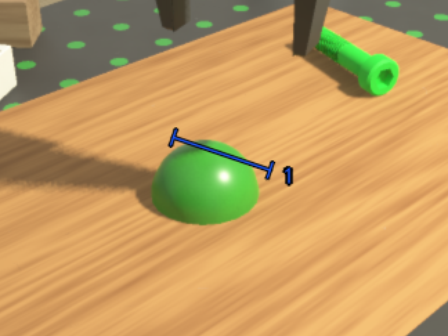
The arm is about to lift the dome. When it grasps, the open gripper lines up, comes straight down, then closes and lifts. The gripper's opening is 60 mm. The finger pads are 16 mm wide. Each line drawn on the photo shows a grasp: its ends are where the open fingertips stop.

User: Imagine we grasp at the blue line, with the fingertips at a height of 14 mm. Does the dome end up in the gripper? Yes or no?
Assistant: No
